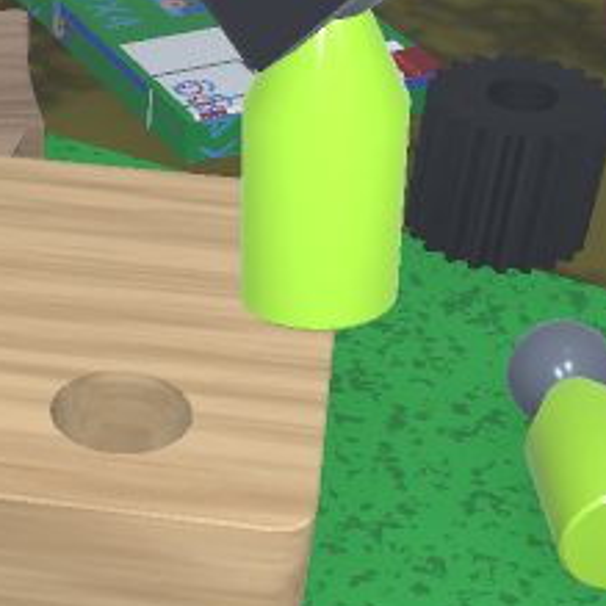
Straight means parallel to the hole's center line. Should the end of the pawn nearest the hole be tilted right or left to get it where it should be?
left
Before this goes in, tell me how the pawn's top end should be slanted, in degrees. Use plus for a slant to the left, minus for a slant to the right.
-5°
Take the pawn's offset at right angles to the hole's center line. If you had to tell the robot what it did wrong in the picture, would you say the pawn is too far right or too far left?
I'd say it's too far right.
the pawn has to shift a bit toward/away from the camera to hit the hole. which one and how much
away, 5 mm
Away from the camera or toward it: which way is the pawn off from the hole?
toward
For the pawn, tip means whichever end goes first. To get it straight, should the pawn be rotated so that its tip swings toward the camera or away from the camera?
Away from the camera
